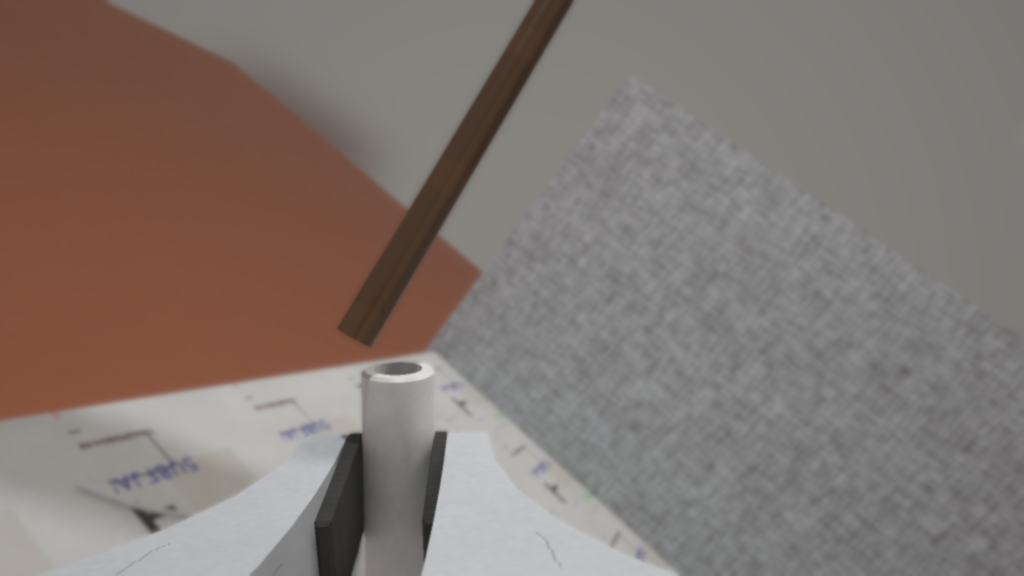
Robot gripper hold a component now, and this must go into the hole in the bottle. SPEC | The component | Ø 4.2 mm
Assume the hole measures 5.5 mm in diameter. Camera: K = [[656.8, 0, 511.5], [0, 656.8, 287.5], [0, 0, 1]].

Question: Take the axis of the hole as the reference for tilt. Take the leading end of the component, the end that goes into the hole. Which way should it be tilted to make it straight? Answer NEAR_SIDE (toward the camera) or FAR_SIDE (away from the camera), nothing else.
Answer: FAR_SIDE

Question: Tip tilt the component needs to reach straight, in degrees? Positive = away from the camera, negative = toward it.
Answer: +14.7°

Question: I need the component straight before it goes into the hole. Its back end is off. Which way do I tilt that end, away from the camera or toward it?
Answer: Toward the camera.

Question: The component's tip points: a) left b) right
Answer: a

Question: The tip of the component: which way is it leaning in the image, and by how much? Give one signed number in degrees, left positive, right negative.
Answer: 31.1°

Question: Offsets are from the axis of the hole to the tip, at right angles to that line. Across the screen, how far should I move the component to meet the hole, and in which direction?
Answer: 4.7 mm to the right

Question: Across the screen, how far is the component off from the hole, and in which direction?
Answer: 4.7 mm to the left

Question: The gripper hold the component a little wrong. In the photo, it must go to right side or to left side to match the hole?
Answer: Right side

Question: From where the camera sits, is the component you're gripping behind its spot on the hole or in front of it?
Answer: In front

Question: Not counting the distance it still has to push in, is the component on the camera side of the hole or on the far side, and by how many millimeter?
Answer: On the camera side, 2.1 mm.

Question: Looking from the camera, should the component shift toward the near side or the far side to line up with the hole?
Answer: Far side
